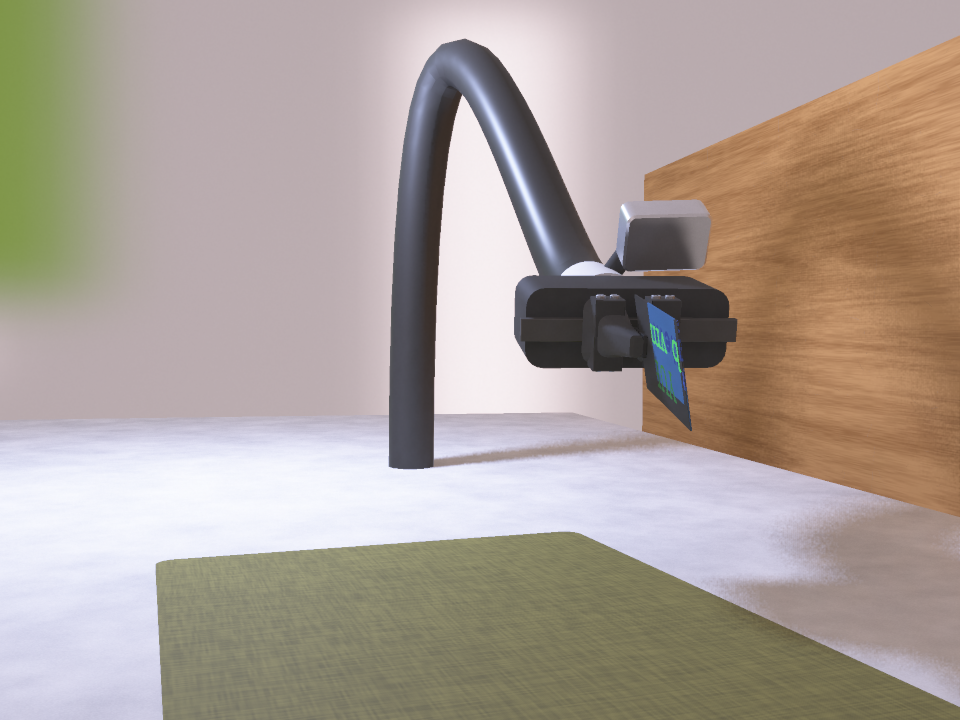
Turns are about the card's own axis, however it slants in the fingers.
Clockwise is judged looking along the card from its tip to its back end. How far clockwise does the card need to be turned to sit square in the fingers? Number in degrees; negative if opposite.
+11

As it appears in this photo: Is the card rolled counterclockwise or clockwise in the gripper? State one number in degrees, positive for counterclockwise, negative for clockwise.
+11

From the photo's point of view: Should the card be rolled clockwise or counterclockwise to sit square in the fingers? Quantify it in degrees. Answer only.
Clockwise, 11°
